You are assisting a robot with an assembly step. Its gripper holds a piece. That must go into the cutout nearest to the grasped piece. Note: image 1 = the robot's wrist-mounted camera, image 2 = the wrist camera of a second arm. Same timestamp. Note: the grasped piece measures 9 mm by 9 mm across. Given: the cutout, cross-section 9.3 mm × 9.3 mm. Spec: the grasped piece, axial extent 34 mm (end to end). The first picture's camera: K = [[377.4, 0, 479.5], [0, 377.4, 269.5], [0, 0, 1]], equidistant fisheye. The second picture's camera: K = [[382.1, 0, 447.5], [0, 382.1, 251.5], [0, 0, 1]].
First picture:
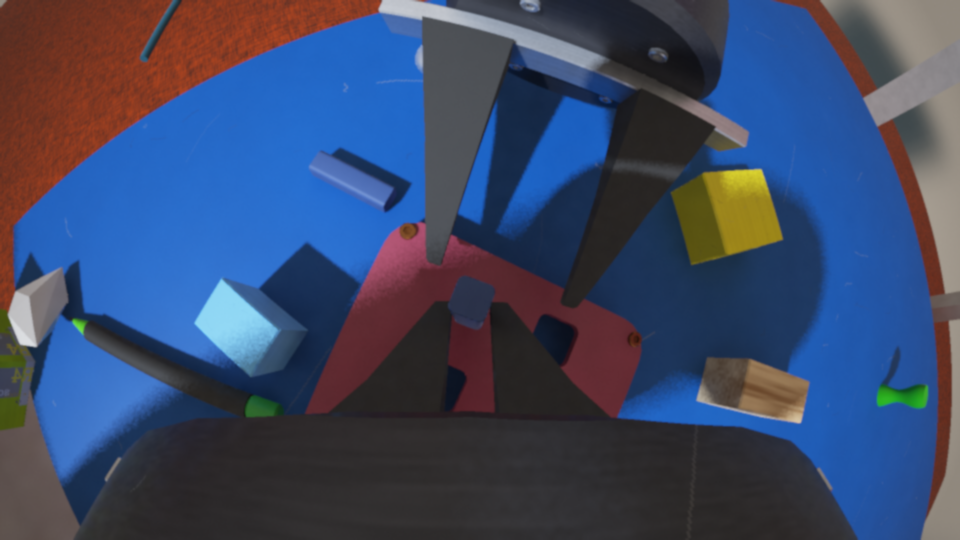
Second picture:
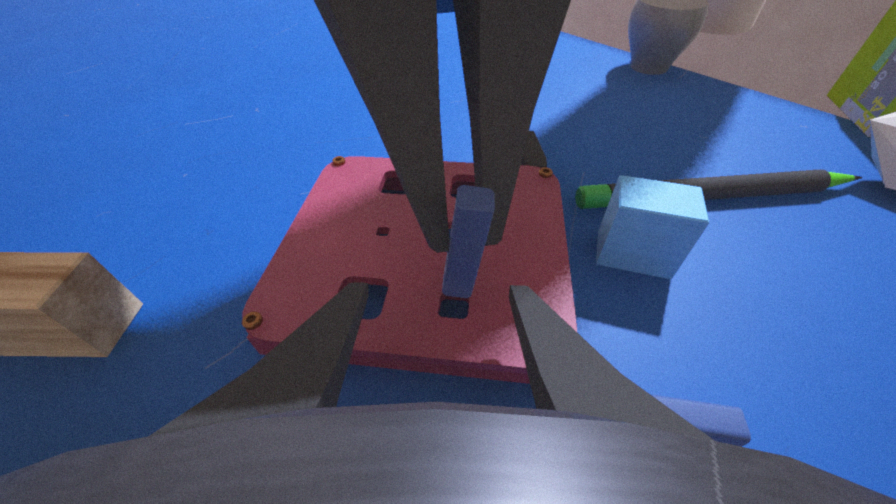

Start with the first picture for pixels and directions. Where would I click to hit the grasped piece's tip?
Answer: [471, 313]
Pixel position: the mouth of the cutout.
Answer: [475, 304]
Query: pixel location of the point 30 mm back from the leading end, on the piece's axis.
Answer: [471, 300]
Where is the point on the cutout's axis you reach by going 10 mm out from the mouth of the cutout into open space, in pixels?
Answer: [480, 302]
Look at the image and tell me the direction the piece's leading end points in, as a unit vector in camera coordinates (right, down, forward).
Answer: [-0.03, 0.21, 0.98]
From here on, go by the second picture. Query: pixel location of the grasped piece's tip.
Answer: [457, 285]
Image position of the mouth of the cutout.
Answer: [453, 305]
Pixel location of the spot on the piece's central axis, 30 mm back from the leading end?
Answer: [473, 211]
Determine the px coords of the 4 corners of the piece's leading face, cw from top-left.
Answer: [443, 272], [472, 275], [471, 299], [441, 295]
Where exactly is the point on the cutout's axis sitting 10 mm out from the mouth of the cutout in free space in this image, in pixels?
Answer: [453, 285]
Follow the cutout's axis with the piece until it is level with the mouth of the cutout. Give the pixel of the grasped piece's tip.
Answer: [457, 296]
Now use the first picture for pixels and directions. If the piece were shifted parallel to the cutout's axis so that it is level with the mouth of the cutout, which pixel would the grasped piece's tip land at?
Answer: [469, 313]
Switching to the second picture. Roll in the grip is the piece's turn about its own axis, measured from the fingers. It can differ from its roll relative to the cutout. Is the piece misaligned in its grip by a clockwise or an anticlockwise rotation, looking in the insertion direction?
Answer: Clockwise
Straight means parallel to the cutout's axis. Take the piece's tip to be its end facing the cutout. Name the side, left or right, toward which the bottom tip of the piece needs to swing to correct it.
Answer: right
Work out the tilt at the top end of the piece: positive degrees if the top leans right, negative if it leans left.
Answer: +7°
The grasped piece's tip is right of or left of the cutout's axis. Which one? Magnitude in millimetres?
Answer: Right, 1 mm
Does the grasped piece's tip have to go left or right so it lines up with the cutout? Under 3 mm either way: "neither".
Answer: neither
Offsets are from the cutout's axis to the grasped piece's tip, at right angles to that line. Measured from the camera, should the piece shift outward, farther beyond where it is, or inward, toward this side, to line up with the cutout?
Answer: Inward
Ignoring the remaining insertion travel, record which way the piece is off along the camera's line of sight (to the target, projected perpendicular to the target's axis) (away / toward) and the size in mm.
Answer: Away, 3 mm
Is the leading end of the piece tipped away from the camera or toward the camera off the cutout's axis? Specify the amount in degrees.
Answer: 0°
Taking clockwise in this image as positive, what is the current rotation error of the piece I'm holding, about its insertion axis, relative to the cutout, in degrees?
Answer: -3°
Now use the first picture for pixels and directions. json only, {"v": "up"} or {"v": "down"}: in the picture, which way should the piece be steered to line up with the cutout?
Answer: {"v": "up"}
